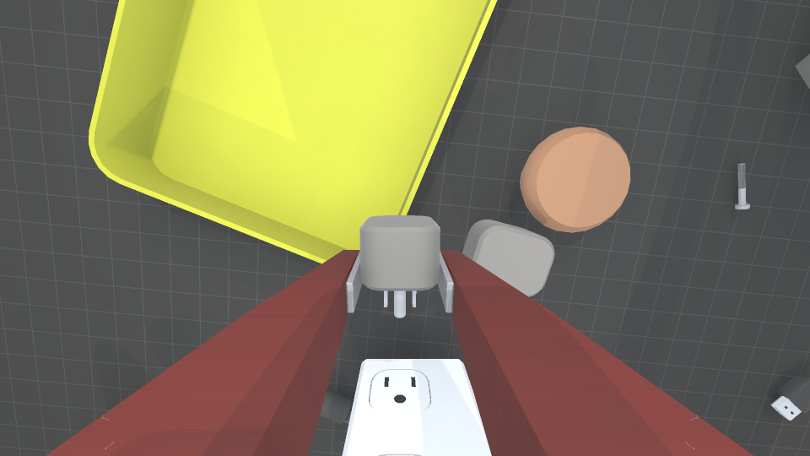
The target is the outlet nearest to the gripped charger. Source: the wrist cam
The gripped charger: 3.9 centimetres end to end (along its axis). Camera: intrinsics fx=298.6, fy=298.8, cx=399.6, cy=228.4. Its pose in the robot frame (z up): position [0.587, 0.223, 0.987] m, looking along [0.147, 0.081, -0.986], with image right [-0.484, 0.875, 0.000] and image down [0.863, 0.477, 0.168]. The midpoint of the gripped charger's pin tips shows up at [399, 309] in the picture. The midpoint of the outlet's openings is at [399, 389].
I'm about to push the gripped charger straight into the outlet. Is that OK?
Yes. It's lined up and straight, so guide it straight in.
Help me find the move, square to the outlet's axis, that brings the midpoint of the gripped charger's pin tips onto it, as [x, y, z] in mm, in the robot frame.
[0.0, 0.0, 0.0]
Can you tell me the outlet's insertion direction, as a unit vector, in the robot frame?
[0.87, 0.48, 0.00]
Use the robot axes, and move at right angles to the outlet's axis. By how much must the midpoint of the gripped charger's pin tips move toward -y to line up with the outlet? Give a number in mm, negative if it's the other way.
0.0
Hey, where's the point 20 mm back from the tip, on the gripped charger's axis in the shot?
[399, 265]
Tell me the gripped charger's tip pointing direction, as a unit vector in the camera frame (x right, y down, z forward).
[0.00, 0.99, 0.17]
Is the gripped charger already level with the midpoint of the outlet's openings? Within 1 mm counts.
No
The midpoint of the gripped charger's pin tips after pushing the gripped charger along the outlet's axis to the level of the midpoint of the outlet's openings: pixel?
[399, 389]
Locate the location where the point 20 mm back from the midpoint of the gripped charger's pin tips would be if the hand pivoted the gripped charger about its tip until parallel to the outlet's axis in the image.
[399, 265]
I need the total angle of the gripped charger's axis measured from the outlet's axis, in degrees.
0
